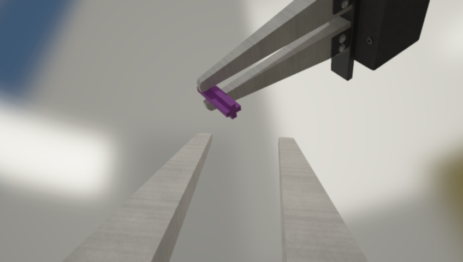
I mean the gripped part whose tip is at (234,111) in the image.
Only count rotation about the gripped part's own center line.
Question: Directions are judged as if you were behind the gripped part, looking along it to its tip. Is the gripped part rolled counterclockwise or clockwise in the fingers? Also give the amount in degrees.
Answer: 9 degrees counterclockwise

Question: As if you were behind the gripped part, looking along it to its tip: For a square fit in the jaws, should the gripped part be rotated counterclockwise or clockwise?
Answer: clockwise

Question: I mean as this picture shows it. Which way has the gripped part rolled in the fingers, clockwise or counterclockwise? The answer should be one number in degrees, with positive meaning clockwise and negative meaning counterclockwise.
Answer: 9
